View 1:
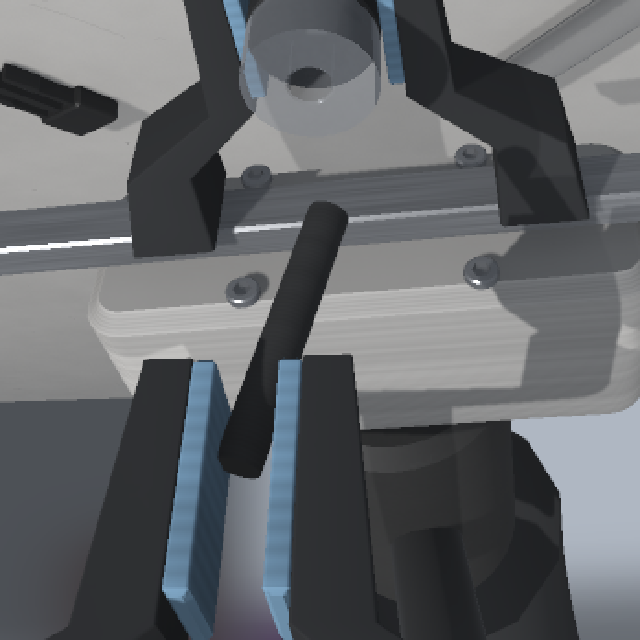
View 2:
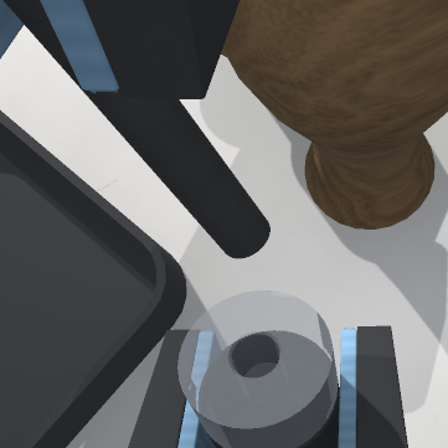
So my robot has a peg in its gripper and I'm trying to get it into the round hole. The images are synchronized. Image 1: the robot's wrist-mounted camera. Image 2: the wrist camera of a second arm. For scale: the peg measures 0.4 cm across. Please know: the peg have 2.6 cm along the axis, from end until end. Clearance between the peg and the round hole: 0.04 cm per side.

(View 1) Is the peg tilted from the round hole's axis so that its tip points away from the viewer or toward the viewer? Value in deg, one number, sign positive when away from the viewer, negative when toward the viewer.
-6.3
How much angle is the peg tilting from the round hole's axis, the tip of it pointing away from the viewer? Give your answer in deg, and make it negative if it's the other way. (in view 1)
-6.3
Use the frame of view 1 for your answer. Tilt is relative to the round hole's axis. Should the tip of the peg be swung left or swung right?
It should be swung left.
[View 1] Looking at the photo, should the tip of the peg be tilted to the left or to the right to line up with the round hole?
To the left.
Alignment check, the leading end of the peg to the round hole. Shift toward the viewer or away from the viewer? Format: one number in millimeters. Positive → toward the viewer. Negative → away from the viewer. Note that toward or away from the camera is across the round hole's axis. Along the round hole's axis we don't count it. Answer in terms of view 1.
-0.4
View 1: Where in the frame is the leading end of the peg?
[328, 214]
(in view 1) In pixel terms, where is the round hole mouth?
[310, 86]
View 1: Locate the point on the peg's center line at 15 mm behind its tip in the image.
[280, 348]
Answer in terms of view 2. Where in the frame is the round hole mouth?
[255, 354]
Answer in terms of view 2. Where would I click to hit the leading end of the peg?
[246, 236]
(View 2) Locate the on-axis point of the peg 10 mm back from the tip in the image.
[176, 149]
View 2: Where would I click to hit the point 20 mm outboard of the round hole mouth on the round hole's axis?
[209, 225]
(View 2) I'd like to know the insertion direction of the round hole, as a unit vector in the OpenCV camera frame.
[0.06, 0.60, 0.80]
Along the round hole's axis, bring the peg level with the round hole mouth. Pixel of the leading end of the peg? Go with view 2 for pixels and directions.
[280, 355]
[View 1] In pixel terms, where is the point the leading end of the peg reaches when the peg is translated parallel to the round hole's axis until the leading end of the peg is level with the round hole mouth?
[333, 84]
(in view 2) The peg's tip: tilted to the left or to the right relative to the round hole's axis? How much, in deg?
15.6° right
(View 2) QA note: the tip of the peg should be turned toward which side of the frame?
Left
